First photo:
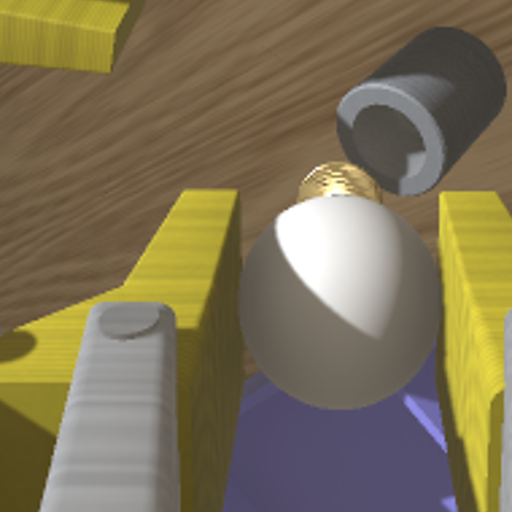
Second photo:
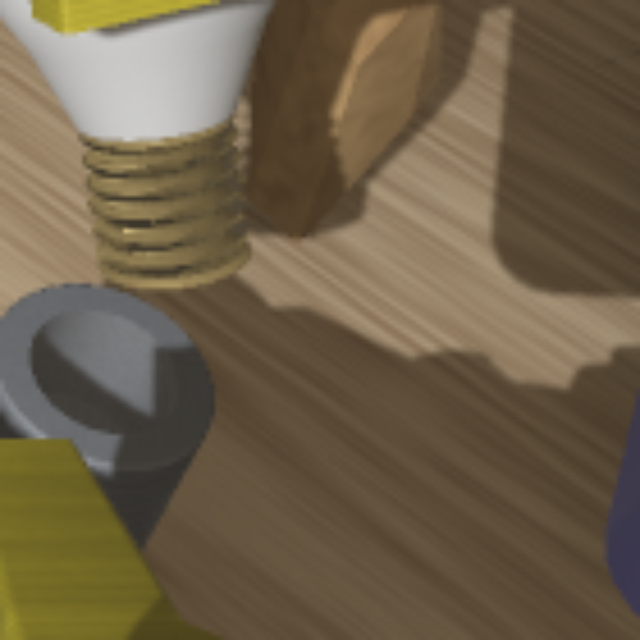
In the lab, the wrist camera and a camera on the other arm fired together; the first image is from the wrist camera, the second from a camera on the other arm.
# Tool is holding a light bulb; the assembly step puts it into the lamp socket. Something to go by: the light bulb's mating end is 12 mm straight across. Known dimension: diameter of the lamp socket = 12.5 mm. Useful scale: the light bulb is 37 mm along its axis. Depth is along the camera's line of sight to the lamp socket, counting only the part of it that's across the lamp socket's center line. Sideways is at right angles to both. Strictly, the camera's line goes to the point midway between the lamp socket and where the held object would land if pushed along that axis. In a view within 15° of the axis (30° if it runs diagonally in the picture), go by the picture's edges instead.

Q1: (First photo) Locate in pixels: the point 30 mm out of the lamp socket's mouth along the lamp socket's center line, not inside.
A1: (269, 257)

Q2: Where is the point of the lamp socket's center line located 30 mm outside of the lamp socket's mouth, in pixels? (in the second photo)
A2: (221, 114)

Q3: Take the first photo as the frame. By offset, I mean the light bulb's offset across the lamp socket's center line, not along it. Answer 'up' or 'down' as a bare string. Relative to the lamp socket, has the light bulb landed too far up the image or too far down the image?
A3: down

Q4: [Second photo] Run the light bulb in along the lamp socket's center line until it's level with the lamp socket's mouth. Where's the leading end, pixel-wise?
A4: (123, 369)

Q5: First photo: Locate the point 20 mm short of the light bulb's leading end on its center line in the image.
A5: (339, 272)

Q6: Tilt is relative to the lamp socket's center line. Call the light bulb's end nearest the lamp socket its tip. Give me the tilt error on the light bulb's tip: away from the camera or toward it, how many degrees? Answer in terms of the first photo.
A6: Away from the camera, 30°

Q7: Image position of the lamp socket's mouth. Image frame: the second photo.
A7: (104, 370)

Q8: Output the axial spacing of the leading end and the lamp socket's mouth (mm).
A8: 14

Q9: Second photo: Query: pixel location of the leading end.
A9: (174, 262)

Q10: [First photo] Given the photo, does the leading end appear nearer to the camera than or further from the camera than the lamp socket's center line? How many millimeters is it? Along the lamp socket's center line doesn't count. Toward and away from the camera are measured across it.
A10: 1 mm further

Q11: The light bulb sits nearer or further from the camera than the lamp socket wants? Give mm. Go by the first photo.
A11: Further, 1 mm.

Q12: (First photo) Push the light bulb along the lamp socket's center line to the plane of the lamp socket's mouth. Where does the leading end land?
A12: (388, 151)

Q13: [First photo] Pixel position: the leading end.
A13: (339, 199)

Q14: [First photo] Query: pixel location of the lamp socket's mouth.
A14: (388, 142)

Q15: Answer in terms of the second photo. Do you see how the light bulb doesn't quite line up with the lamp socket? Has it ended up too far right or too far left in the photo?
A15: It's ended up too far right.
